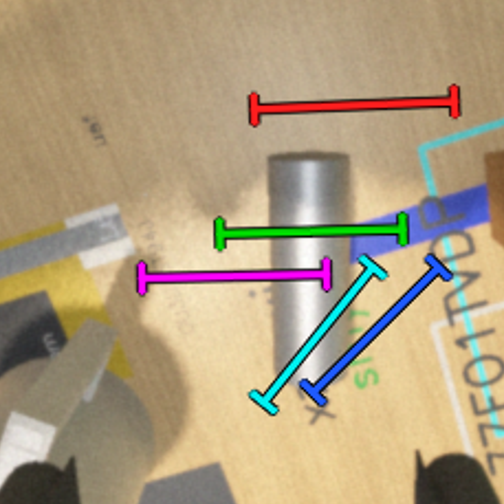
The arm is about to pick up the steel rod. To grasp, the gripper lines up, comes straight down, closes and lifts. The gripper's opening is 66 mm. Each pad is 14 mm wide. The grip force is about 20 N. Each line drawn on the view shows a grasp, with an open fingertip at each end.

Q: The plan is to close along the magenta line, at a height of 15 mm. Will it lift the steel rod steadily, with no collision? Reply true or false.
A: false
